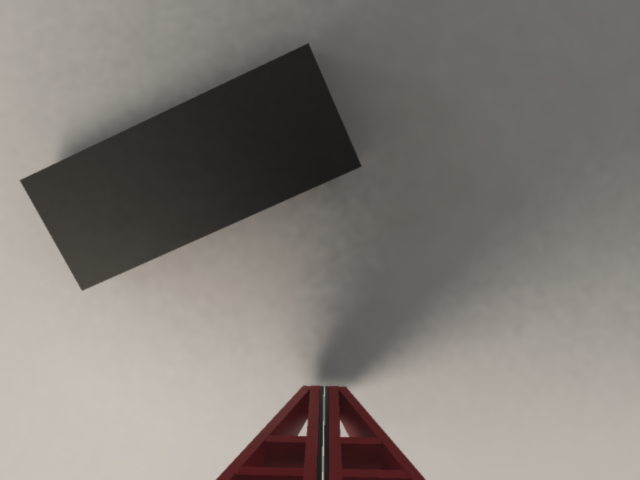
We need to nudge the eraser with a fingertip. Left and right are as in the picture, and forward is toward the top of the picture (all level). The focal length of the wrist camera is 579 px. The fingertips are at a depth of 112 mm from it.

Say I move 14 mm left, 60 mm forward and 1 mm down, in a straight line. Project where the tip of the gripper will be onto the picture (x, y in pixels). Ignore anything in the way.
[246, 76]

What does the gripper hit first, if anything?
The eraser
